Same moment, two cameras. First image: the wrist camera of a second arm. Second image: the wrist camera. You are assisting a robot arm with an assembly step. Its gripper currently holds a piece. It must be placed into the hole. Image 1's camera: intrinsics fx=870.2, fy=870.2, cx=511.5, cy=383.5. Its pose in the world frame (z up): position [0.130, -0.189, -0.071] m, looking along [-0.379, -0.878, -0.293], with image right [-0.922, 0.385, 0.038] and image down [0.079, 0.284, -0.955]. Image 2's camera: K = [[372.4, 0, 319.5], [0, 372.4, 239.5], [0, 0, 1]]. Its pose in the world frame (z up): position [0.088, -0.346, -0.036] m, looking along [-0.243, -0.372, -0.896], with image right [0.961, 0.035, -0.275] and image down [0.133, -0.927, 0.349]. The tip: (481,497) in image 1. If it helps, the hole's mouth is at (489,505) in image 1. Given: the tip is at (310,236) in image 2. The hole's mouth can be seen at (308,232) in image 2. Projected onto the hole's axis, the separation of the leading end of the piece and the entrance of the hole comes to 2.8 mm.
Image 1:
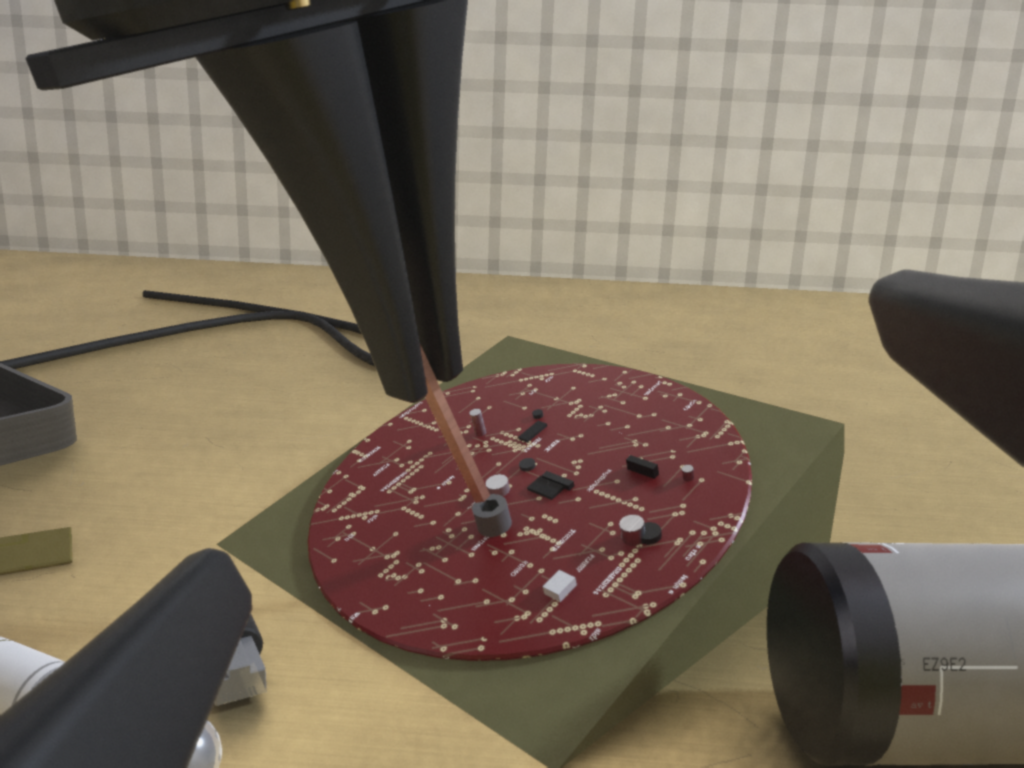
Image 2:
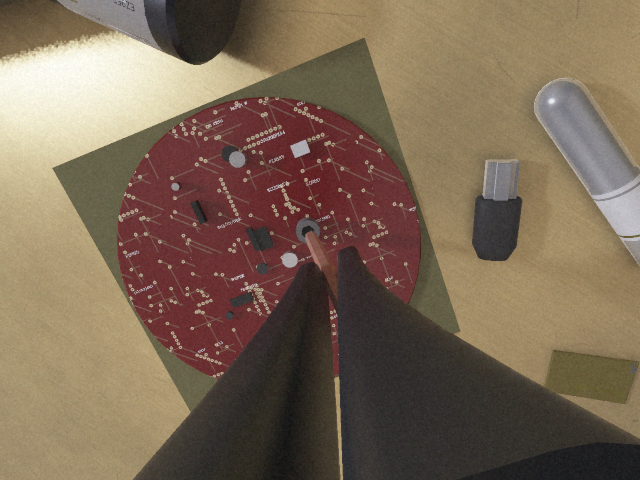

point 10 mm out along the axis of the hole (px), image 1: (481,478)
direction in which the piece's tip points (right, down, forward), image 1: [0.33, 0.81, 0.49]
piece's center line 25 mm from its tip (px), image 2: (320,256)
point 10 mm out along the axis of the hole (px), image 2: (308,237)
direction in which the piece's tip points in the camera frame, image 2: [-0.17, -0.30, 0.94]
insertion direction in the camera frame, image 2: [-0.04, -0.24, 0.97]
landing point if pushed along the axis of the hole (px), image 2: (310,234)
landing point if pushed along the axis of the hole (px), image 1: (483,505)
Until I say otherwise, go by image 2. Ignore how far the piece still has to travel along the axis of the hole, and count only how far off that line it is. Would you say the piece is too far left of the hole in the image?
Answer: No
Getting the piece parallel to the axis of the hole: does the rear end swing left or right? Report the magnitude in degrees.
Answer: 7° left
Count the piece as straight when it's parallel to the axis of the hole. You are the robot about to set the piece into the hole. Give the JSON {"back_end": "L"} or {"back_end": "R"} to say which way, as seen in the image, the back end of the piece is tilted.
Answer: {"back_end": "R"}
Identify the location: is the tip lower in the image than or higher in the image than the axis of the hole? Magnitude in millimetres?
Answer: 1.3 mm lower
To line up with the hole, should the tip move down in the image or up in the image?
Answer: up
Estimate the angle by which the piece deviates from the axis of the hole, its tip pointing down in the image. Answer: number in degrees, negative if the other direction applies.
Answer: -4
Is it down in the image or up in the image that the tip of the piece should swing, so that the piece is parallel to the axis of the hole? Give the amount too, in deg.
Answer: 4° down
